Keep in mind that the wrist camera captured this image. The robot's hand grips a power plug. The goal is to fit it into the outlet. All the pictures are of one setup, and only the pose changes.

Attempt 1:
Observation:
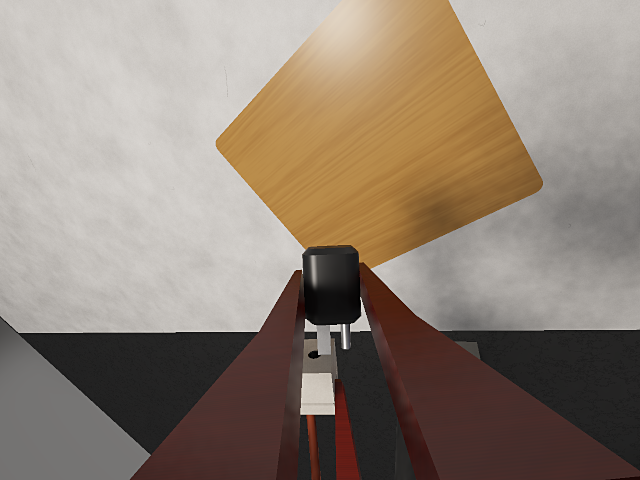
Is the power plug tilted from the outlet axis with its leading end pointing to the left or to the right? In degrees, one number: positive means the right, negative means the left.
-4
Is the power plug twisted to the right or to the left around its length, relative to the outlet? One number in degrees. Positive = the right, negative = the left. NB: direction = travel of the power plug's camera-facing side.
+6
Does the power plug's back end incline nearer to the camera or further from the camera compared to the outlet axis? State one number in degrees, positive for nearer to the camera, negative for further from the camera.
-10
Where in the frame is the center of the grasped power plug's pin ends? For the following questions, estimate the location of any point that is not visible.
(334,348)

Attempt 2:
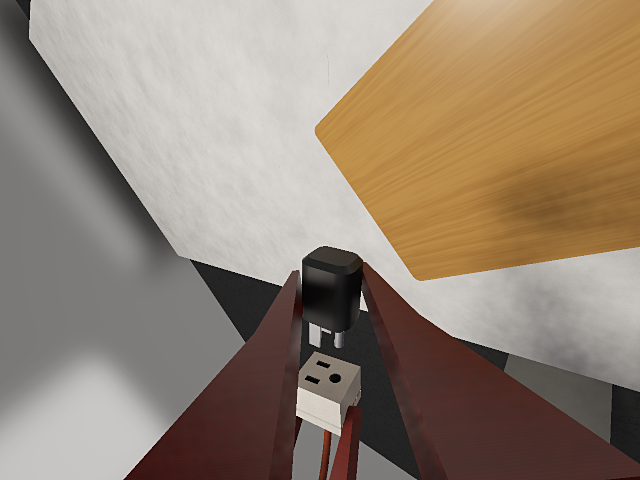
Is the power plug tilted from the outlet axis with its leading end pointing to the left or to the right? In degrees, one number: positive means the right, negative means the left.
-5
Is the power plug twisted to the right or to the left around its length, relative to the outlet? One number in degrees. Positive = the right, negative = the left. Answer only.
-1
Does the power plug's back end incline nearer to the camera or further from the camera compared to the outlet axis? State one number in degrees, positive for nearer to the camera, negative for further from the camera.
+2
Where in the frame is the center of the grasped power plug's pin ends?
(329,341)

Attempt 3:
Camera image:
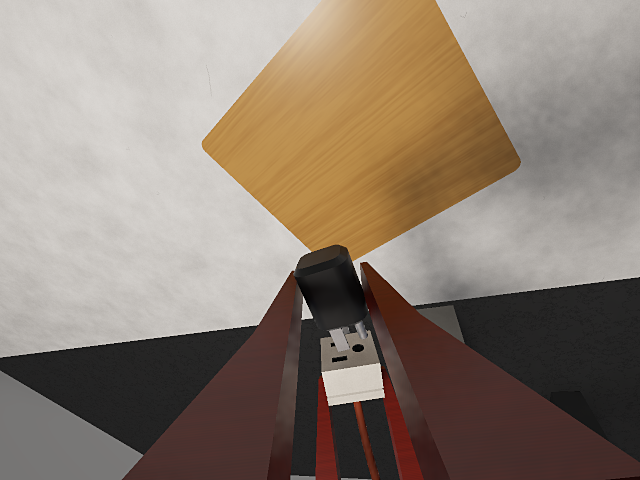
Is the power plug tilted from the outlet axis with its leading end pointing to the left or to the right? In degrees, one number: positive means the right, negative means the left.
+11
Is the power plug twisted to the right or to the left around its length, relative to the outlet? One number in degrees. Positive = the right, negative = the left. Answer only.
-7
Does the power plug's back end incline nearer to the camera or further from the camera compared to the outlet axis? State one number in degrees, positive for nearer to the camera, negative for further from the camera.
+1
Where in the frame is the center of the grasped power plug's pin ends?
(353,339)

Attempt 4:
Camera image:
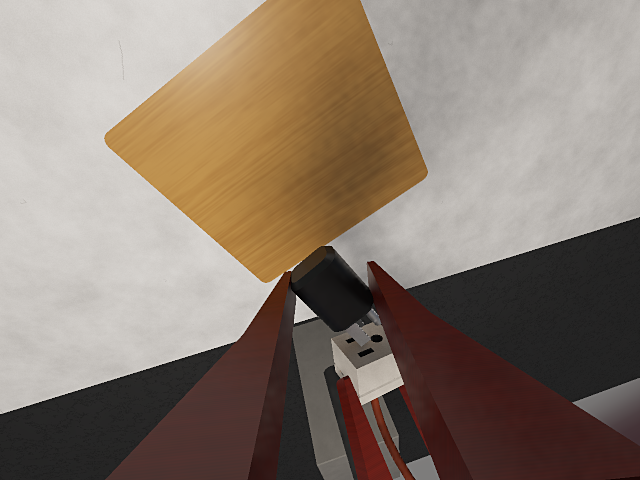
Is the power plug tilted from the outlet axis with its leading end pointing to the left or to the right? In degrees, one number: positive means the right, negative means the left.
+32
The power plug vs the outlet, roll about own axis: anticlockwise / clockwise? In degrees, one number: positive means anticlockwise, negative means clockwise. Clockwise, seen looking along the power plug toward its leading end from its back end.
-18
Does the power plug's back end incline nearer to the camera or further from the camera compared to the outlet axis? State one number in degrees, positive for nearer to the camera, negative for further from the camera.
+9
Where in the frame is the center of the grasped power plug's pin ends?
(370,329)

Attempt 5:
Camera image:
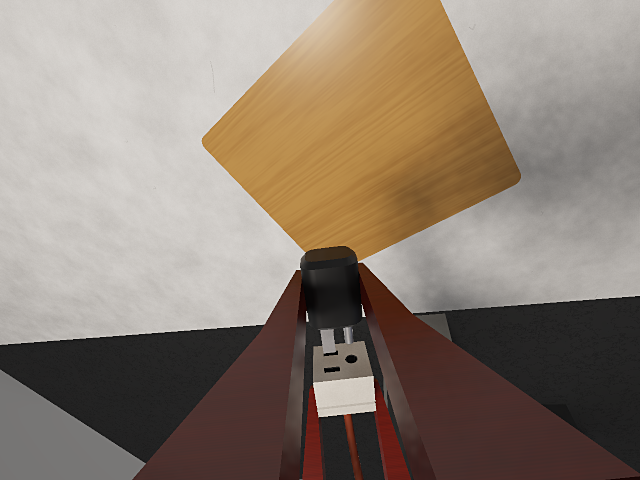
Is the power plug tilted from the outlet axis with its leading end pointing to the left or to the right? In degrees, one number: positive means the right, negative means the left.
0
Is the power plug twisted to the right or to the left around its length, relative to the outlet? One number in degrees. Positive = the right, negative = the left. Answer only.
0
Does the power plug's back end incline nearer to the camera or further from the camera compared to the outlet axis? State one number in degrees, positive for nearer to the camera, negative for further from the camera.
0
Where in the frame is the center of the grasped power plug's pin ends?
(338,343)

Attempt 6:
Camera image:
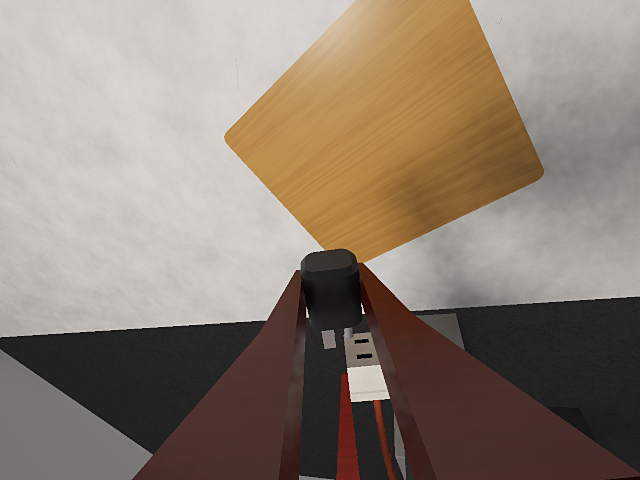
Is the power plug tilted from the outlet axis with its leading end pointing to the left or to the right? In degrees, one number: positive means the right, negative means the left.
0
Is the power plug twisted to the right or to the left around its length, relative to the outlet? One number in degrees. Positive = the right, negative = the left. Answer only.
+2
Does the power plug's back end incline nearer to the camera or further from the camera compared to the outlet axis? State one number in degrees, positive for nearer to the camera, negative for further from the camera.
+11
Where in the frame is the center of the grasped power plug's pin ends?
(338,337)

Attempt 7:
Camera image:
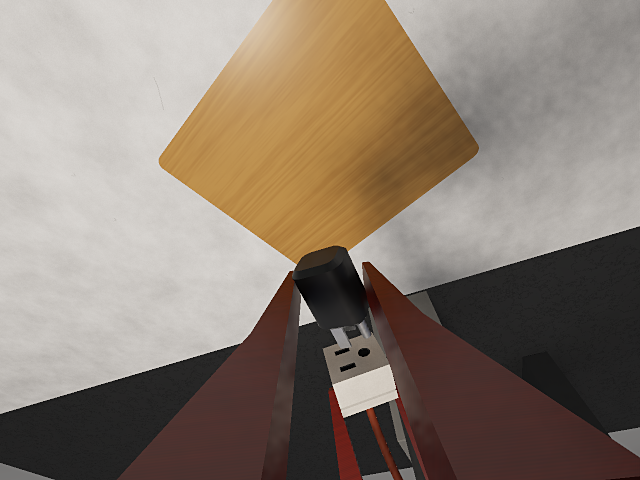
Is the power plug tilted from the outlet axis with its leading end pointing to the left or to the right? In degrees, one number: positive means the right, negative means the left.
+10
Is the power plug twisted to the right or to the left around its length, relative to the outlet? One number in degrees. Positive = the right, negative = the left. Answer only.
-27
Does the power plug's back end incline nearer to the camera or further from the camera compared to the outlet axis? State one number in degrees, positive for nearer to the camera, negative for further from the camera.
+1
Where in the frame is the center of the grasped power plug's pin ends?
(357,337)

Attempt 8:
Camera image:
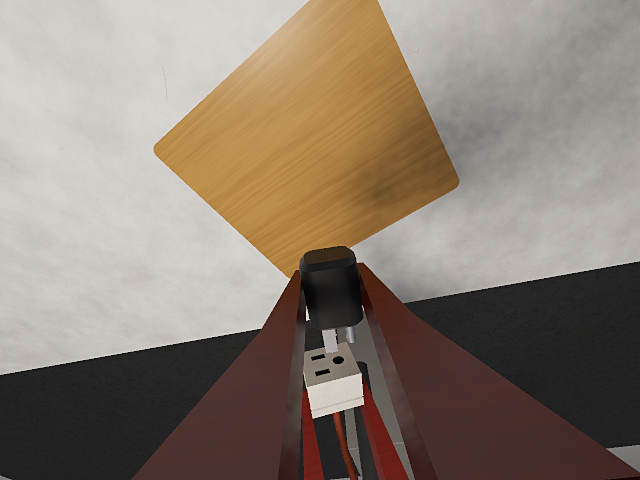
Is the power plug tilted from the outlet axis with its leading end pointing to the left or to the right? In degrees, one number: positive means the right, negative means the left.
+2
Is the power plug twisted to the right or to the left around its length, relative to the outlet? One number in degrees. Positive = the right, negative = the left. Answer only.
-11
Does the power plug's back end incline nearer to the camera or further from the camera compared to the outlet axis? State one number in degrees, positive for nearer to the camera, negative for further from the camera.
0
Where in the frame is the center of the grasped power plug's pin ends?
(340,342)
